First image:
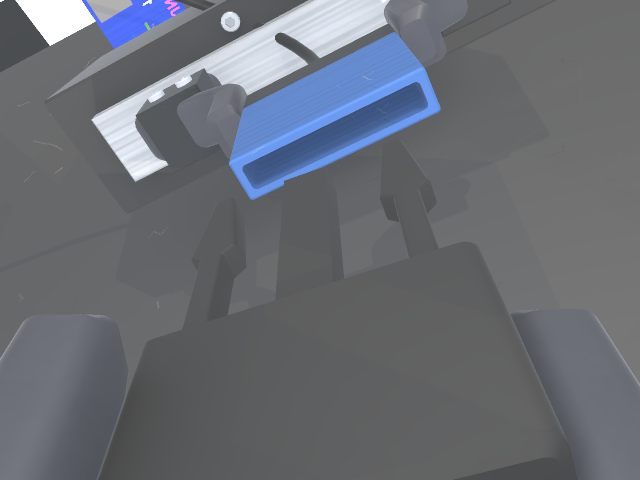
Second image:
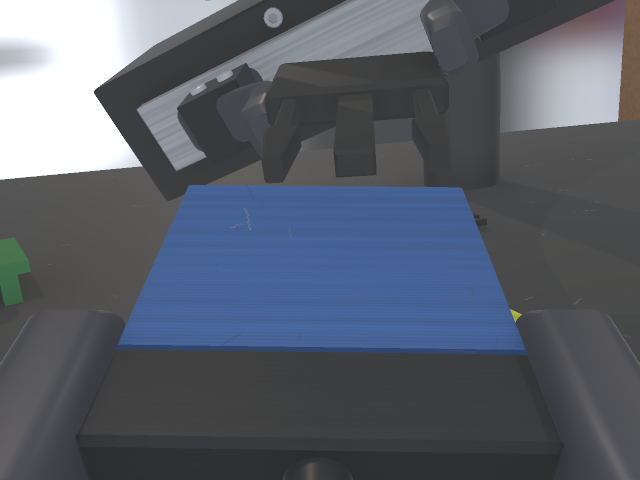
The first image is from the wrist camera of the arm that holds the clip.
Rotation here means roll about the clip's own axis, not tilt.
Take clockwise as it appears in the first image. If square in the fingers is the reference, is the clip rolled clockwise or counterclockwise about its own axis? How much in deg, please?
20.7° counterclockwise
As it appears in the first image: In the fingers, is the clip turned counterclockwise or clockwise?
counterclockwise
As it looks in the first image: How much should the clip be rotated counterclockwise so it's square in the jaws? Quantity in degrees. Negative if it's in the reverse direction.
-20.7
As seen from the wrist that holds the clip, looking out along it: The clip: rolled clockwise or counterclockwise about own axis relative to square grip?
counterclockwise
